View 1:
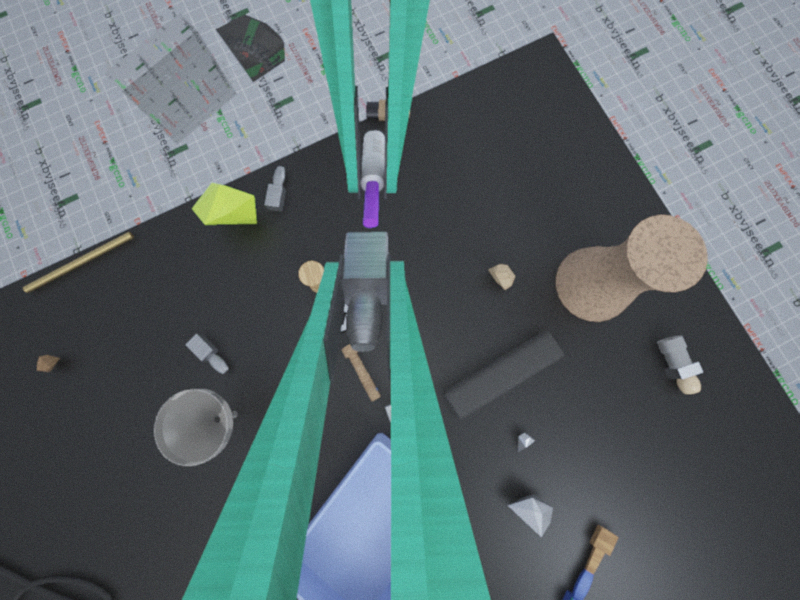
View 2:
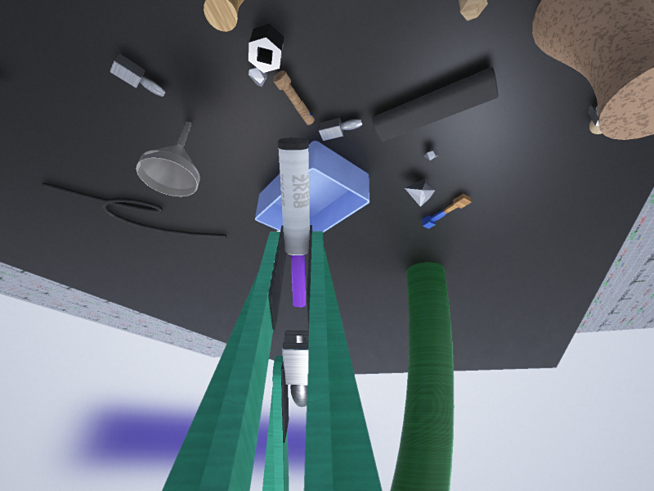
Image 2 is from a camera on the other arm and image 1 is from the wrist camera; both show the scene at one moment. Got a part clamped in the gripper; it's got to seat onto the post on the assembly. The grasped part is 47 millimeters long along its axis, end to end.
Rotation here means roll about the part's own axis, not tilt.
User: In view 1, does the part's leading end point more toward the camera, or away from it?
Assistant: away
